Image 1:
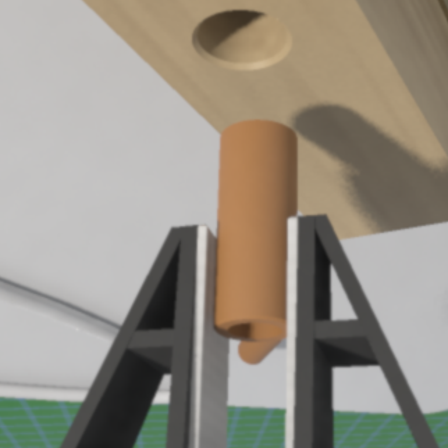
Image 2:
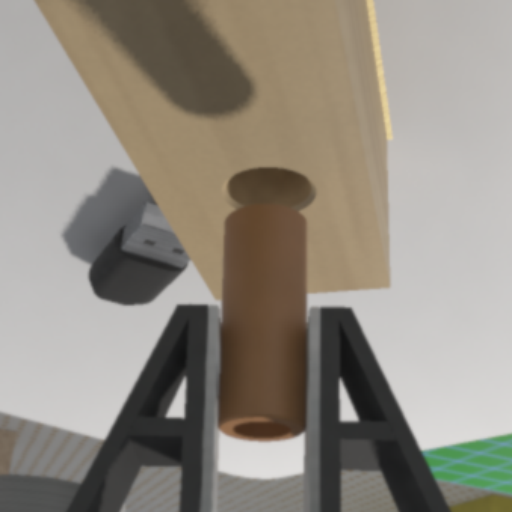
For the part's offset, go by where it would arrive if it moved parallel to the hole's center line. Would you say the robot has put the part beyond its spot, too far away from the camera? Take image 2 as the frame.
No

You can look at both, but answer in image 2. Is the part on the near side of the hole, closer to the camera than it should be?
Yes
